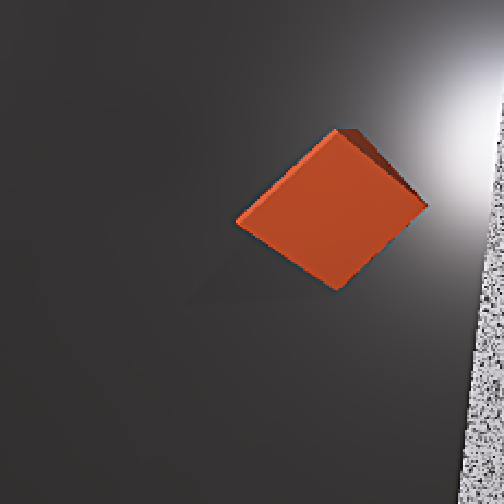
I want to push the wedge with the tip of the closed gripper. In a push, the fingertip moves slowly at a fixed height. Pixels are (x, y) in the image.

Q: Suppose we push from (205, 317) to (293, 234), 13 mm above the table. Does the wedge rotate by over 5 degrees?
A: No
